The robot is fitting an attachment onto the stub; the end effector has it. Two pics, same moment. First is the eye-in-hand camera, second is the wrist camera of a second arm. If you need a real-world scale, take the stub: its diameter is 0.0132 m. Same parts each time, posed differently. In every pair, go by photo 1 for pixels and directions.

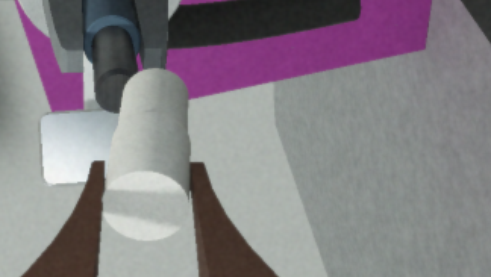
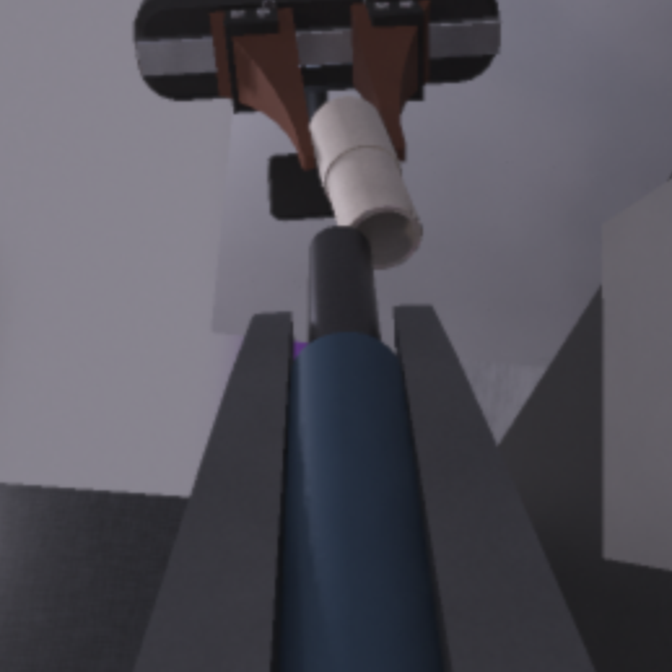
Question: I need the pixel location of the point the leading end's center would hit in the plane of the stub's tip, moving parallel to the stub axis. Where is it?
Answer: [154, 91]

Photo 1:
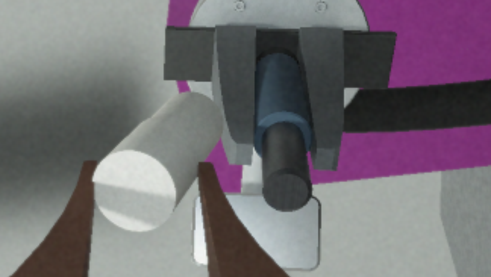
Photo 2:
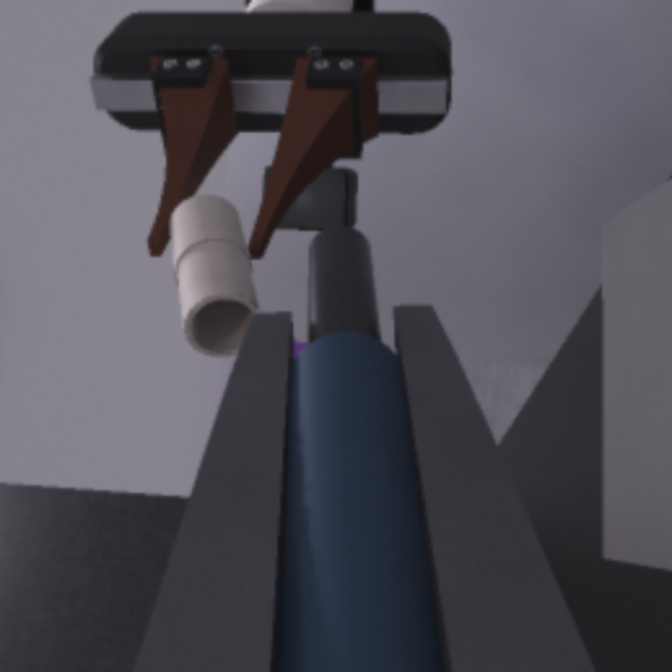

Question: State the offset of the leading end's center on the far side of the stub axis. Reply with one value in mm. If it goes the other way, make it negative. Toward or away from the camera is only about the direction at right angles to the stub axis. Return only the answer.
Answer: -20.1

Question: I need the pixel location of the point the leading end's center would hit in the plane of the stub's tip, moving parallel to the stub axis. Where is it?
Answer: [192, 120]

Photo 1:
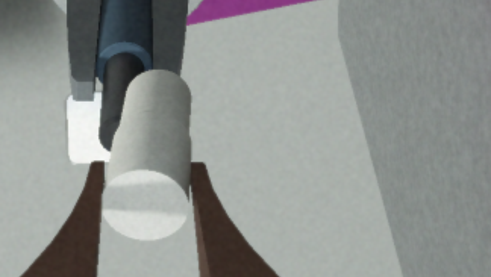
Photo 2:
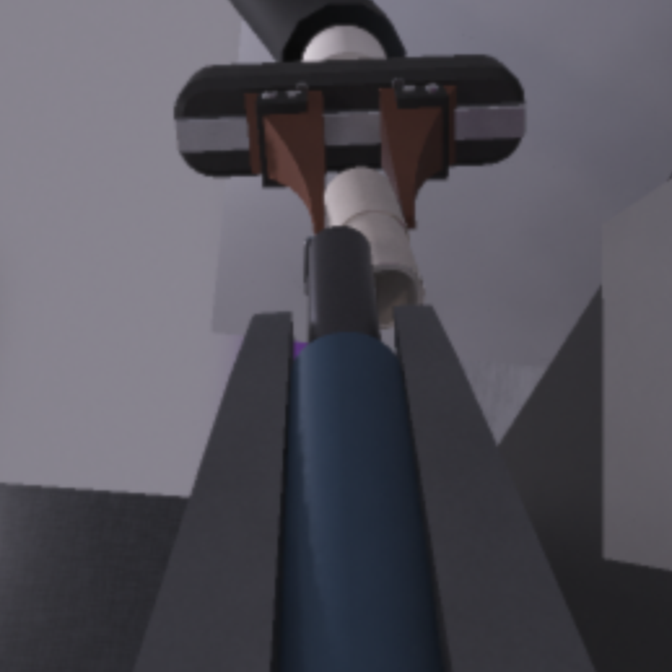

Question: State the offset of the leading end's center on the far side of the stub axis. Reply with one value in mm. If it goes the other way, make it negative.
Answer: -12.9

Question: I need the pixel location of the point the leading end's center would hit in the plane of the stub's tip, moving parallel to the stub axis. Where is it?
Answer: [158, 96]

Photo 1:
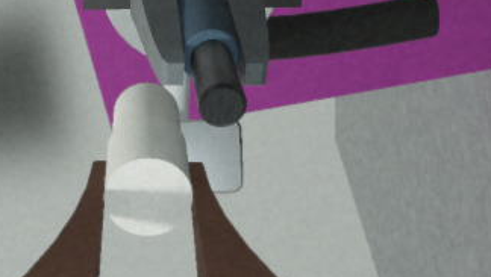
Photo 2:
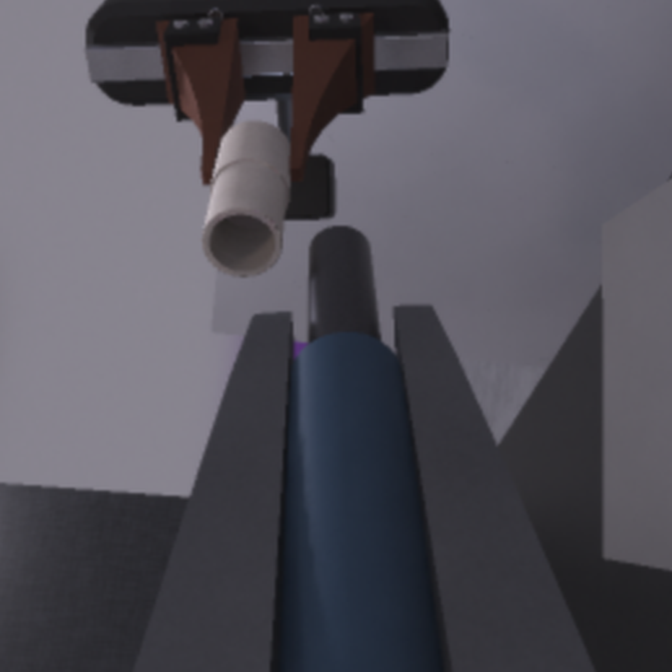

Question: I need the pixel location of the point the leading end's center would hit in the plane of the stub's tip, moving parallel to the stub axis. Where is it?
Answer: [146, 104]

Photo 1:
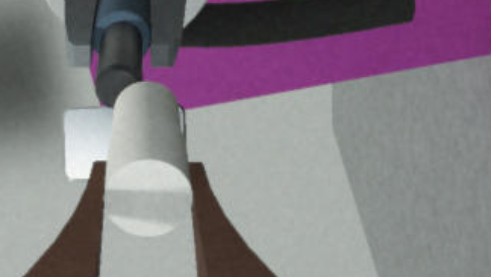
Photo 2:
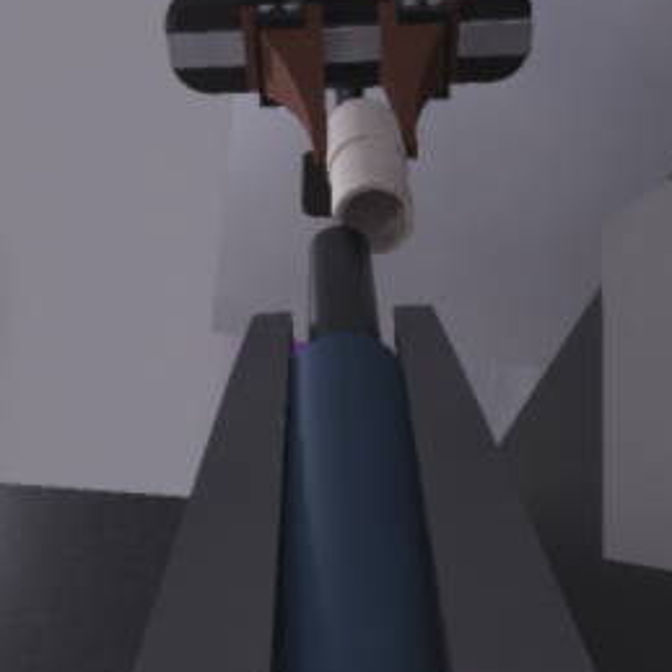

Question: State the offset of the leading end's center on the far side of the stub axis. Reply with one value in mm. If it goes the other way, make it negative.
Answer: +5.5

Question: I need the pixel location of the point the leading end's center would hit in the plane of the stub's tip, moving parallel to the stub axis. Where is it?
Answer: [146, 107]
